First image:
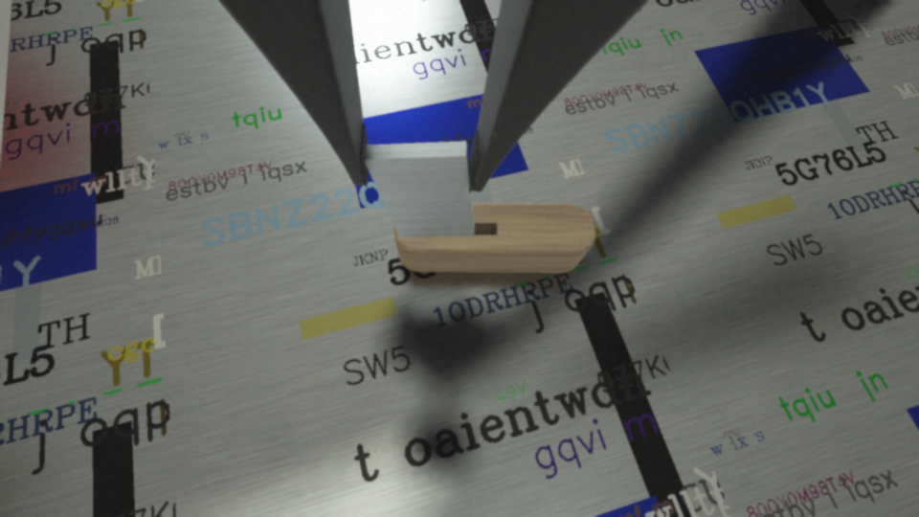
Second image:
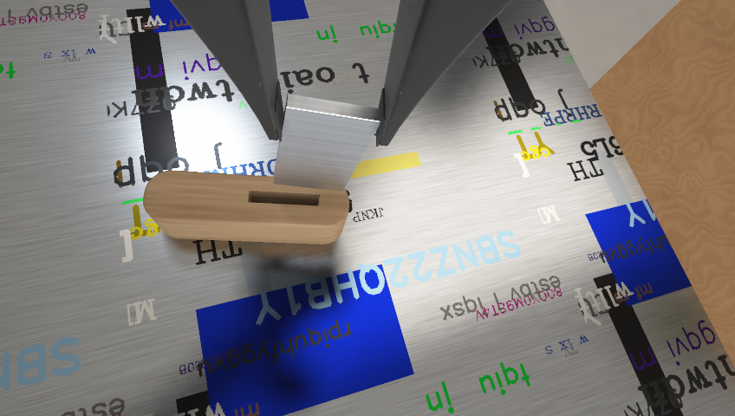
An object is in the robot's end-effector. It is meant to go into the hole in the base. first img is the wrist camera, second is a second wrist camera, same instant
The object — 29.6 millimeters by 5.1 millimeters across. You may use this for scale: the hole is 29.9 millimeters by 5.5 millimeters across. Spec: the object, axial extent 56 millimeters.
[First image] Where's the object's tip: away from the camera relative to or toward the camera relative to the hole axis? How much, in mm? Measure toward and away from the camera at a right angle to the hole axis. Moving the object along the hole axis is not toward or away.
5.2 mm toward

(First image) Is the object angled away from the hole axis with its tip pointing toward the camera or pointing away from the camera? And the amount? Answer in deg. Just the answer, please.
0 deg

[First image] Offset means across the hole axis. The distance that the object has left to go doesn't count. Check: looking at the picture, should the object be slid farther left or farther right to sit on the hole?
Farther right

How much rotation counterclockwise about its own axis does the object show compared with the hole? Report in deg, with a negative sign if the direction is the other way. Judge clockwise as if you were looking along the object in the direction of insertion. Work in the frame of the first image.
0
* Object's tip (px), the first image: (437, 231)
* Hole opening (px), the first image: (461, 228)
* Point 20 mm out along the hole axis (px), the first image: (463, 206)
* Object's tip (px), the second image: (308, 182)
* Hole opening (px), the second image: (284, 197)
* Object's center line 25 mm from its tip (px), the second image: (318, 155)
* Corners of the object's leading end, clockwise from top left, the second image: (273, 172), (342, 180), (342, 191), (272, 184)
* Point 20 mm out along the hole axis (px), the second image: (283, 178)
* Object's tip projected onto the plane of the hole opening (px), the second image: (308, 189)
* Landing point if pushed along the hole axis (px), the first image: (437, 238)
